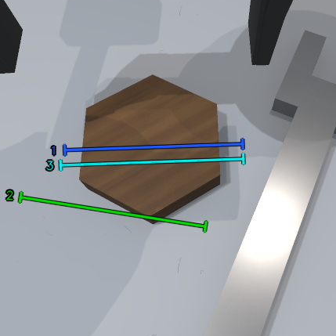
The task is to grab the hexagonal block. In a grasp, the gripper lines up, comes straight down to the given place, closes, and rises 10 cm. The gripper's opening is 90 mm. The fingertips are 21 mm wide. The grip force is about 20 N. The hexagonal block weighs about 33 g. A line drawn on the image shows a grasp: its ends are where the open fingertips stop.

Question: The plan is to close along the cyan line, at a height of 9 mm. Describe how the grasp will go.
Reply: It's held firmly, and lifts cleanly.
